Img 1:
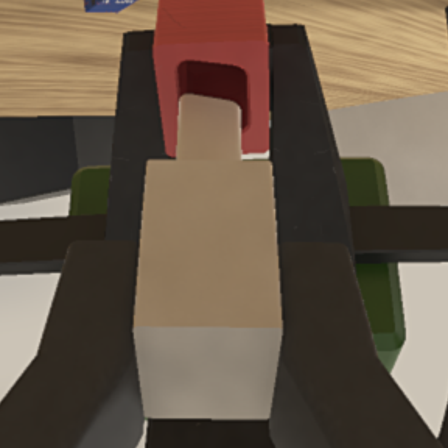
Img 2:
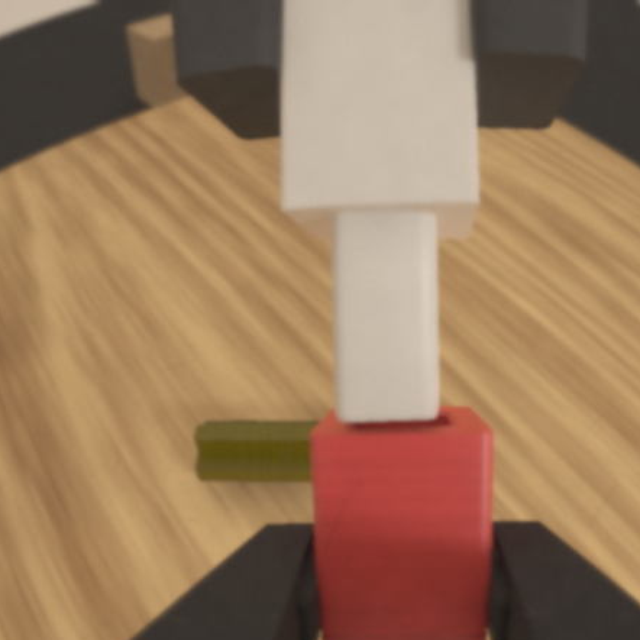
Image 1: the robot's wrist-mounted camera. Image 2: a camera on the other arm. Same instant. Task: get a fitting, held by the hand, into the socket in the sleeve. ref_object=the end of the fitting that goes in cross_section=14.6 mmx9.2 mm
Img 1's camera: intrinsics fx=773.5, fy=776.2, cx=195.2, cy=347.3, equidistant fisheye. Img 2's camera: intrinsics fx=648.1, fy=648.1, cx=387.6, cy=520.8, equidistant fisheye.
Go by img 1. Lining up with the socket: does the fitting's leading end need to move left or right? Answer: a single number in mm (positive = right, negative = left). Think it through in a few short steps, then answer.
Tip at [209, 129], socket at [214, 101]
Gap along the axis ≈ 1.2 mm
Pushed straight in, it lands at [209, 124]
Its miss has a component of 4.5 px left
Scale that way ≈ 6.43 px/mm
Offset = 4.5 / 6.43 = 0.7 mm
Answer: +0.7
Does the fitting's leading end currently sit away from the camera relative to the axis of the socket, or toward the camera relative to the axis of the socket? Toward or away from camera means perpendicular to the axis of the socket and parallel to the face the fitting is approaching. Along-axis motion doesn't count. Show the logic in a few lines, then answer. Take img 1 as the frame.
Img 1: tip at [209, 129], socket at [214, 101]
Img 2: tip at [391, 412], socket at [401, 418]
Let g be the gap along the axis, d the offset away from img 1's camera, and s the offset to the right in img 1
s ≈ -0.7 mm
In img 1 it looks 4.3 mm out along the axis: 0.61 g + 0.79 d = 4.3
In img 2 it looks 0.6 mm out along the axis: 0.99 g - 0.13 d - 0.01 s = 0.6
Solving: g = 1.2 mm, d = 4.5 mm
Answer: away
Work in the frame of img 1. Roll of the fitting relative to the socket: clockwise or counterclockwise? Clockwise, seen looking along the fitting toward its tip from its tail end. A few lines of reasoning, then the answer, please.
Across its tip, its midline runs from [181, 128] to [237, 129]
Matched to the socket, that would run from [181, 130] to [237, 128]
So it's rolled about 4° clockwise
Answer: clockwise
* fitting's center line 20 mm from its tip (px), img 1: [208, 221]
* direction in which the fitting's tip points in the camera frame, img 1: [0.02, -0.83, 0.56]
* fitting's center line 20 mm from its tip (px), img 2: [388, 210]
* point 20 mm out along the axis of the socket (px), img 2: [398, 229]
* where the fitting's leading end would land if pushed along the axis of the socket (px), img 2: [392, 423]
